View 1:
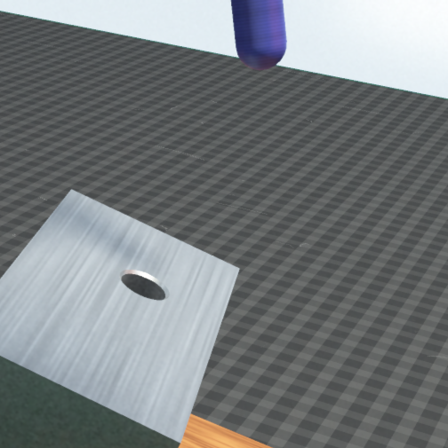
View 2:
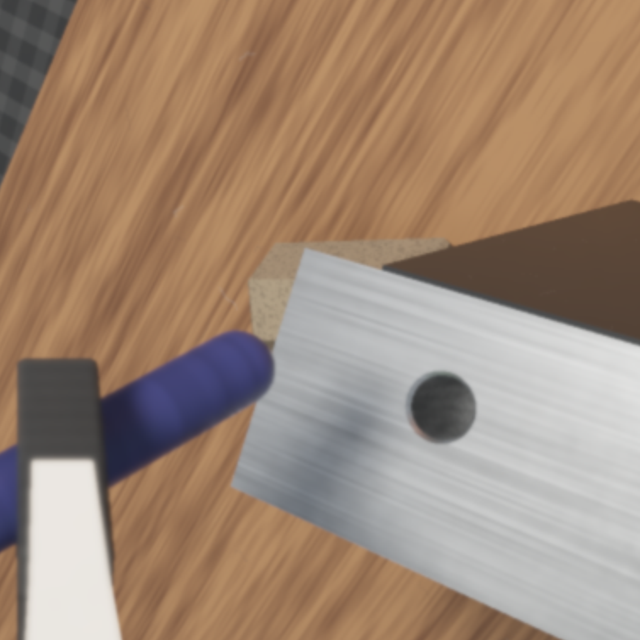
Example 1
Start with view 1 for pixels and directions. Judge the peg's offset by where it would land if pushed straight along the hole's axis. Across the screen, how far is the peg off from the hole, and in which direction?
2.5 mm to the right
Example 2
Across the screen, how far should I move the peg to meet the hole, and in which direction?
2.5 mm to the left
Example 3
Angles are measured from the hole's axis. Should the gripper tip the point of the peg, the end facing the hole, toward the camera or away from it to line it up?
Away from it
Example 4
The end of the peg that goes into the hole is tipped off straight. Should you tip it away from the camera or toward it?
away
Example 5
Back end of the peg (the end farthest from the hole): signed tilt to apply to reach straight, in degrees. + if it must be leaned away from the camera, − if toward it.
-9°
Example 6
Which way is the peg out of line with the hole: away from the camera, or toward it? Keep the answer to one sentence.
It is out of line away from the camera.
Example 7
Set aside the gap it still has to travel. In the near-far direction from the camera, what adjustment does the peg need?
Move it nearer the camera.
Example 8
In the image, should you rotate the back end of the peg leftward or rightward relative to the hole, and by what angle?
Rightward, 32°
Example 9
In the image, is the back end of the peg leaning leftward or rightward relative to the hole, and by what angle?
Leftward, 32°
